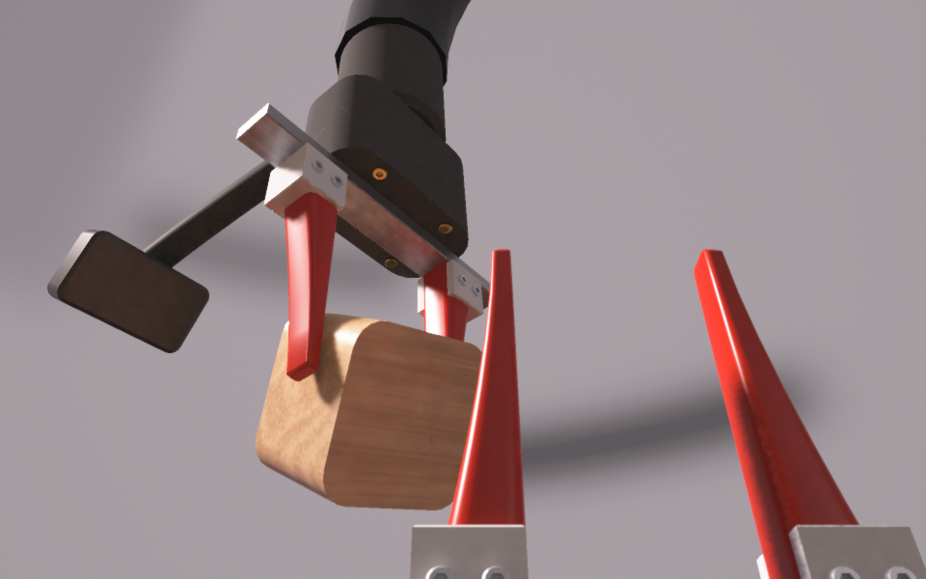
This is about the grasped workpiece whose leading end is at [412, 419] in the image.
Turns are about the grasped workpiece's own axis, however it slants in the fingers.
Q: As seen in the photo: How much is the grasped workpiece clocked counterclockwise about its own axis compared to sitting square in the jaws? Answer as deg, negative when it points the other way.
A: 15
